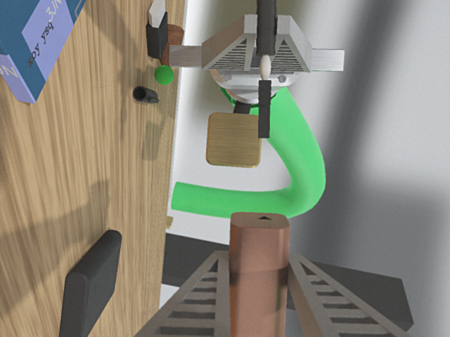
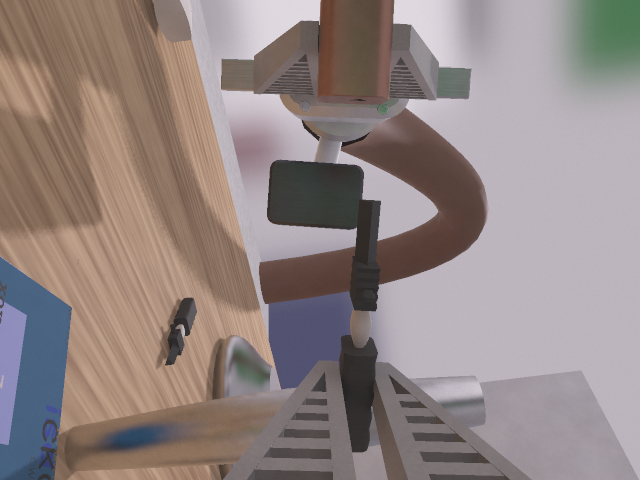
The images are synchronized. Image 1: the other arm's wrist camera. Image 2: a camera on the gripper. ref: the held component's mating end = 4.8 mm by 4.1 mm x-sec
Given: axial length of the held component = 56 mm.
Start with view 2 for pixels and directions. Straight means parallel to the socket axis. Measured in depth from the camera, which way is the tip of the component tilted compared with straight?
Toward the camera

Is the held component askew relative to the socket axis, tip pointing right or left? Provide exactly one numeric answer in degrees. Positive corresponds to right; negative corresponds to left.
2

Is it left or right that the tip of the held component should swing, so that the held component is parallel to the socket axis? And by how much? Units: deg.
left, 2 degrees

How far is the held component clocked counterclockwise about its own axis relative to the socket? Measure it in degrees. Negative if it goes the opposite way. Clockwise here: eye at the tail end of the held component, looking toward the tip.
-2

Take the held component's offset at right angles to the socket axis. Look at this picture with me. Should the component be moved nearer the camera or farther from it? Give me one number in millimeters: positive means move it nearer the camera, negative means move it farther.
-35 mm
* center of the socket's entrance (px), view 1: (264, 218)
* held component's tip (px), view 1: (263, 137)
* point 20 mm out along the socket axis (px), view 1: (267, 158)
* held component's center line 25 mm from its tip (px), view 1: (264, 75)
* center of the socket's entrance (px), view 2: (358, 100)
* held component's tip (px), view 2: (371, 200)
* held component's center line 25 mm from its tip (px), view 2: (361, 311)
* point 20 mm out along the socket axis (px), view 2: (355, 174)
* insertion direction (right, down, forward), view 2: [0.04, -0.99, -0.14]
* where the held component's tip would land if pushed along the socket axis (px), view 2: (376, 82)
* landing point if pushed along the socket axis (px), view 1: (261, 196)

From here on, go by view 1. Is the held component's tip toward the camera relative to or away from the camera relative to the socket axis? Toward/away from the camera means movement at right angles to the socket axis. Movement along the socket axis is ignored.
away

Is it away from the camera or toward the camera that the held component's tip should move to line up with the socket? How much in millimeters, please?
toward, 35 mm

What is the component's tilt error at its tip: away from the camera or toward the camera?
The tip is off by 4° away from the camera.

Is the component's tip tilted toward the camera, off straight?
No.
